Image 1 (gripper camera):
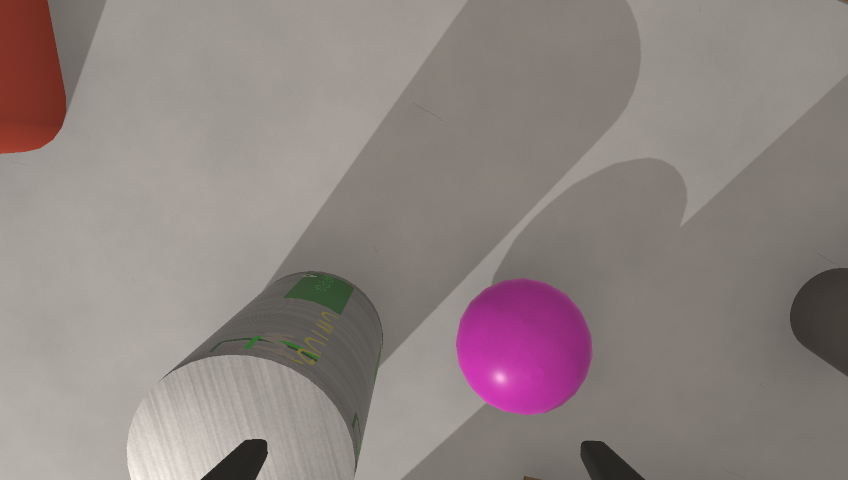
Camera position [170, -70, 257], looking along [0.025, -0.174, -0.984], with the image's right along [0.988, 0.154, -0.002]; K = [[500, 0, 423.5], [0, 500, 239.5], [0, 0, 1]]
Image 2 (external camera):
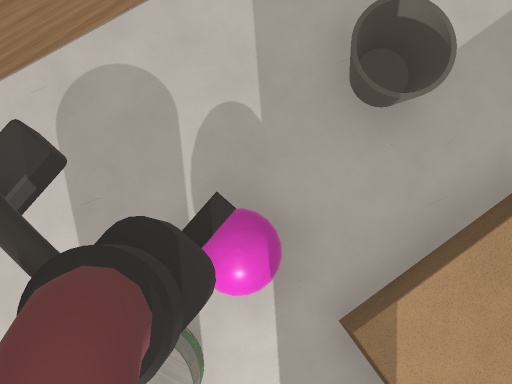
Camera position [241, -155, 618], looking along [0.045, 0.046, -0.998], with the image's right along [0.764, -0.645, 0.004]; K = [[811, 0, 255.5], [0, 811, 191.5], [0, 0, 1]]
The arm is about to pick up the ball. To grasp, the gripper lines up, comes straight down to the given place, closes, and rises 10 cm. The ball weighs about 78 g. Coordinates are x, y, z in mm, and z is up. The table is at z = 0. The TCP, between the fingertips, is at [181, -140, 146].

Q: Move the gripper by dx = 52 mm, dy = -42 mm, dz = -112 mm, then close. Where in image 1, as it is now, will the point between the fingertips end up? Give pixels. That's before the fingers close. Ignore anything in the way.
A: [518, 406]

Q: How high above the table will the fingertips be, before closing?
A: 34 mm

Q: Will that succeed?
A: No
